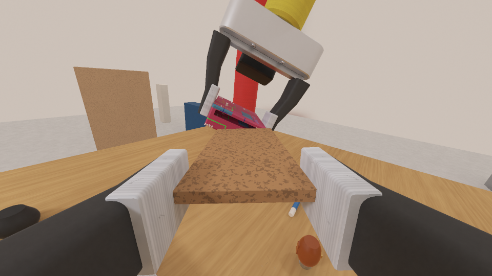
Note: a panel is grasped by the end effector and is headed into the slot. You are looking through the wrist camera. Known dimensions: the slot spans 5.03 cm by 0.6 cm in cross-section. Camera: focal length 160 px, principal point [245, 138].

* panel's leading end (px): [244, 131]
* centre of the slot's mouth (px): [237, 122]
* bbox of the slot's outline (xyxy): [213, 109, 259, 134]
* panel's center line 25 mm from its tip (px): [244, 138]
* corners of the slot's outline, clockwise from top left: [215, 109], [259, 129], [256, 134], [213, 114]
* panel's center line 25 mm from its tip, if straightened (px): [246, 140]
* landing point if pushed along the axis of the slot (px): [242, 125]
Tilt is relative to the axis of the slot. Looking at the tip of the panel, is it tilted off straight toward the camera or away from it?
Away
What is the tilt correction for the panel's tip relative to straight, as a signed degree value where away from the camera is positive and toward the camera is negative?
-5°
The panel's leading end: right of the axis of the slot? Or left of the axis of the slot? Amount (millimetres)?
5 mm right
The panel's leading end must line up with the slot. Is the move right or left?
left
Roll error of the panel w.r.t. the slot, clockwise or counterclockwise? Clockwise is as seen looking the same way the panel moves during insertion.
counterclockwise
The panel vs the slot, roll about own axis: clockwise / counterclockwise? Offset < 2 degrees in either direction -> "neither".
counterclockwise
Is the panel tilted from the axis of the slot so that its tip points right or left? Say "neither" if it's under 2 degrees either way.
right
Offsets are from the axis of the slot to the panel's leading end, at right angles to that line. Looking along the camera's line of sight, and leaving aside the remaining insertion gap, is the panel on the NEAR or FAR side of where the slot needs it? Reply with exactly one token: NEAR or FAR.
FAR
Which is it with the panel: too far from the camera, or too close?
Too far from the camera, 4 mm.
